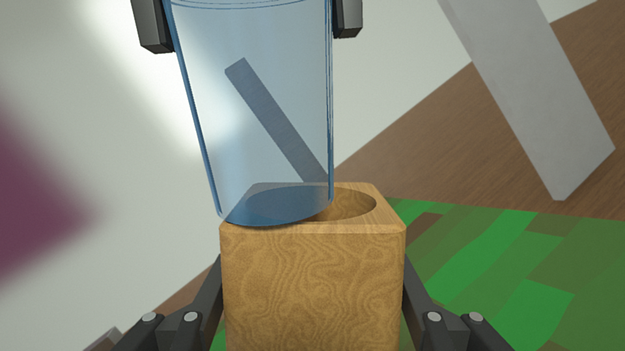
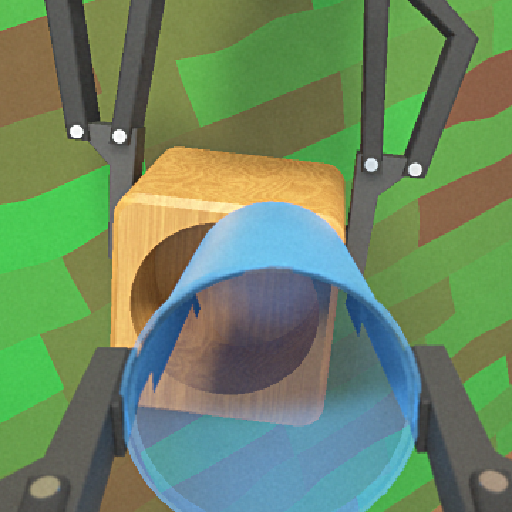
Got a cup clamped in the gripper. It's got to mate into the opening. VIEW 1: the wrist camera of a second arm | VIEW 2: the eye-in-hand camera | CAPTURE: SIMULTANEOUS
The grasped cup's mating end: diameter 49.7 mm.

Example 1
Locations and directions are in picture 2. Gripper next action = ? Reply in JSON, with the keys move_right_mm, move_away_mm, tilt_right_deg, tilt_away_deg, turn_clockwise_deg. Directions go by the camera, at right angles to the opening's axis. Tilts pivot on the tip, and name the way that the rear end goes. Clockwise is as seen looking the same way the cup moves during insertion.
{"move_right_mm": -11.9, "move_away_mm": 17.9, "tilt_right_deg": -4, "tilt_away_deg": 8, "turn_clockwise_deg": 0}
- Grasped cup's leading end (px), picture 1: (275, 199)
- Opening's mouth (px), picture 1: (310, 200)
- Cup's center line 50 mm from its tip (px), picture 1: (259, 77)
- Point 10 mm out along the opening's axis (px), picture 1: (310, 179)
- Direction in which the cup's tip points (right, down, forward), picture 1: [0.08, 0.94, 0.32]
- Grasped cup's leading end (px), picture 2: (272, 279)
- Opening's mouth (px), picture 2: (223, 311)
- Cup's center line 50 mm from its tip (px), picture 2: (272, 346)
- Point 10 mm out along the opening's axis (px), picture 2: (218, 326)
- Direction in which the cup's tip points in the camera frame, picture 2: [-0.03, -0.18, 0.98]
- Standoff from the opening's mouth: 0.48 cm
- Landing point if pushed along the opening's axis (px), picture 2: (273, 273)
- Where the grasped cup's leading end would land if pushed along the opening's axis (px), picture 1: (276, 210)
